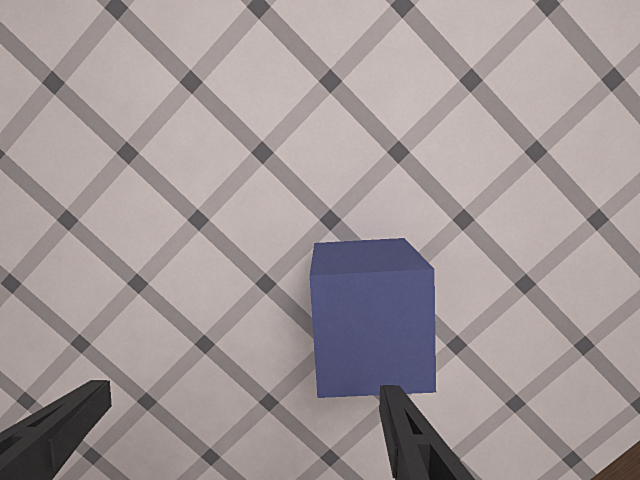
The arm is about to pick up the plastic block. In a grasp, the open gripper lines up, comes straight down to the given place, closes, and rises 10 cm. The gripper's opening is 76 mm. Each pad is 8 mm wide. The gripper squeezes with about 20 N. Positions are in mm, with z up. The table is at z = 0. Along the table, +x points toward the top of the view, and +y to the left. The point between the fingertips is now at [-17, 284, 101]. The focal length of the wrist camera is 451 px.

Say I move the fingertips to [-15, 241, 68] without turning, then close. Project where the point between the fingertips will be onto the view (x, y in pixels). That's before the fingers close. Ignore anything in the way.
[382, 342]

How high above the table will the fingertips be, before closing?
68 mm

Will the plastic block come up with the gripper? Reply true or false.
false

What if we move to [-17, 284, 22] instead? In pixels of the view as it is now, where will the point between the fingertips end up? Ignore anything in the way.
[275, 305]

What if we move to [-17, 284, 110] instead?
[238, 412]
